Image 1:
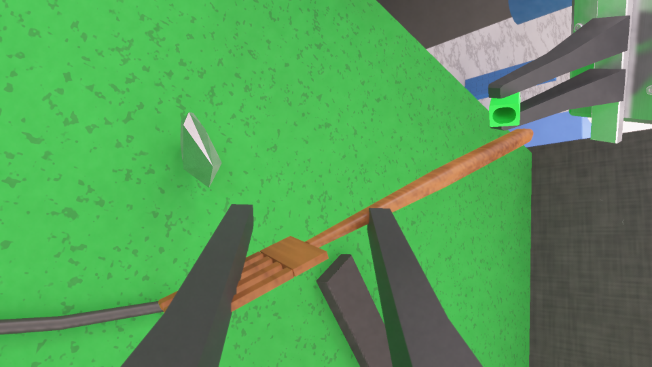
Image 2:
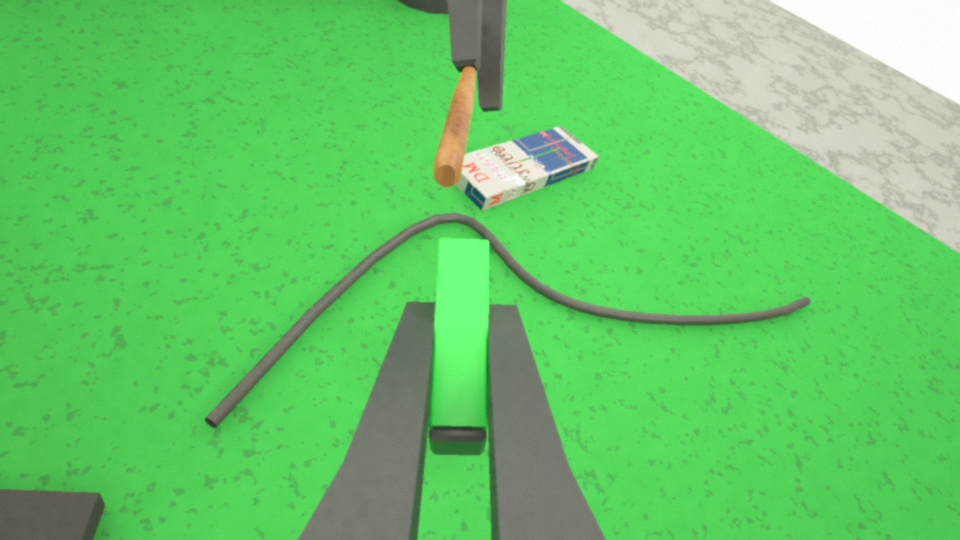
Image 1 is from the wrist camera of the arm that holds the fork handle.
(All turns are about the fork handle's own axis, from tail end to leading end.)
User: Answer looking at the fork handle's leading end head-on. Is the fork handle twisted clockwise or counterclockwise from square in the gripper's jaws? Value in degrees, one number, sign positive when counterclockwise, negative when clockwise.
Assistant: -27
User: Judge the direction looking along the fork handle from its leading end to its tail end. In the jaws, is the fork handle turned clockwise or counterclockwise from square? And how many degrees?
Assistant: 27° clockwise
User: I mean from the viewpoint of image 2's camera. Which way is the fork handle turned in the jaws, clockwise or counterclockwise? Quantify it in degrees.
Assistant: 27° clockwise
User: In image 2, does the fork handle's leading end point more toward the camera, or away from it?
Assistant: Toward
